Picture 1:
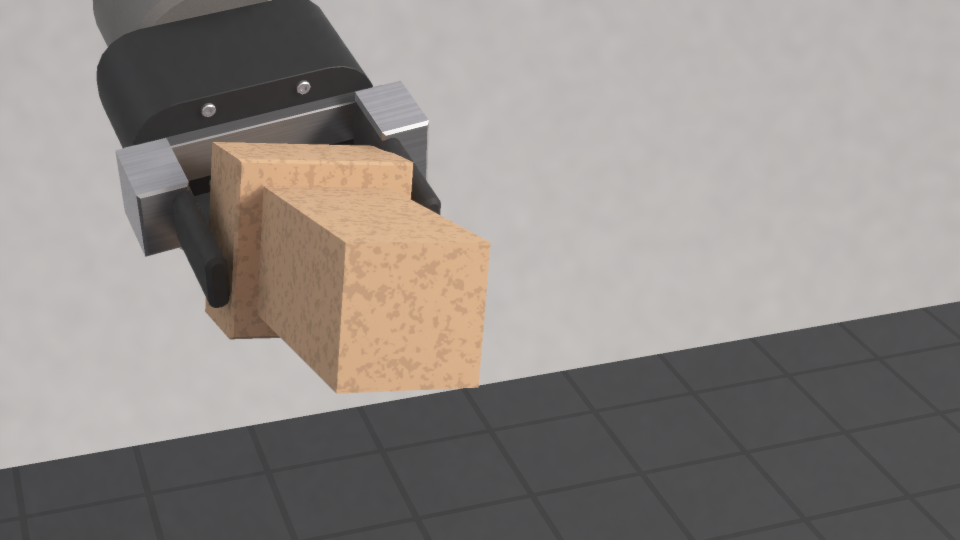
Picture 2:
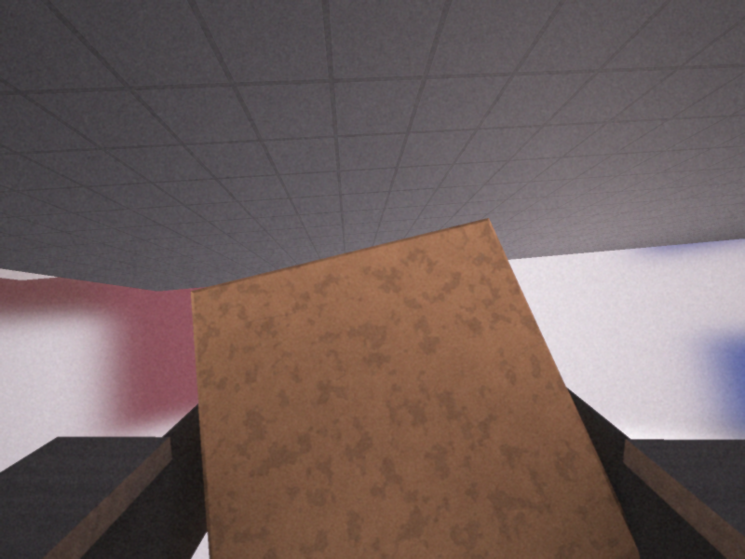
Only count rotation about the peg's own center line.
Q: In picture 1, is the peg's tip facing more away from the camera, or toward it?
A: toward
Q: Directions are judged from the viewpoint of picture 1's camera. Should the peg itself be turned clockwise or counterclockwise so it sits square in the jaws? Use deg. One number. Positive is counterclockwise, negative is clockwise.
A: +15.1
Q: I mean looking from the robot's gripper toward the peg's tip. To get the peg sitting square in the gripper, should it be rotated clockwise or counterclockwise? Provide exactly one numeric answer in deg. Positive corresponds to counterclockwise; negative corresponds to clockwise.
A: -15.1
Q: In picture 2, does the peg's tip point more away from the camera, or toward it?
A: away
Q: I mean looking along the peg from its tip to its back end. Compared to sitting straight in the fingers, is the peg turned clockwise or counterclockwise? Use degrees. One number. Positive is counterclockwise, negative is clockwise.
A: -15.1
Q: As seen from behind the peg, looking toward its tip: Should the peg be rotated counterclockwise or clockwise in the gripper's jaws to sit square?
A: clockwise
